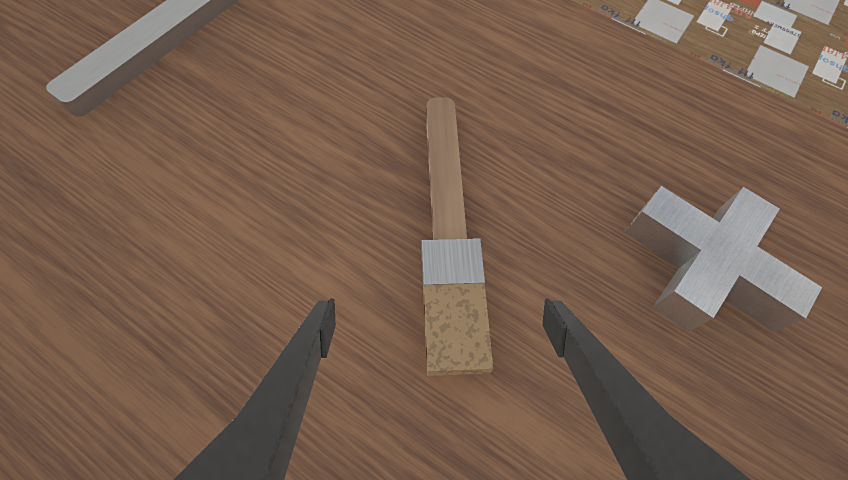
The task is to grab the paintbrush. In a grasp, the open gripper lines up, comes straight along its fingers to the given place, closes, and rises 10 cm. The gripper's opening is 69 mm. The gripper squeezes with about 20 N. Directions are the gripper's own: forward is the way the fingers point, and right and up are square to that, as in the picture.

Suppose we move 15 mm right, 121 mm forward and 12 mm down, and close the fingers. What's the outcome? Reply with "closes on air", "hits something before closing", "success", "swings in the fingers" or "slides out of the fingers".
success

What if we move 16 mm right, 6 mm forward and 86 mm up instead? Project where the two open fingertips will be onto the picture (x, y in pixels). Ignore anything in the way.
[379, 33] and [618, 36]

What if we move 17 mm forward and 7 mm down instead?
[342, 307] and [530, 307]

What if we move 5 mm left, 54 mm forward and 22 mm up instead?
[338, 205] and [504, 206]

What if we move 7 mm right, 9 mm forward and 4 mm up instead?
[357, 289] and [556, 289]
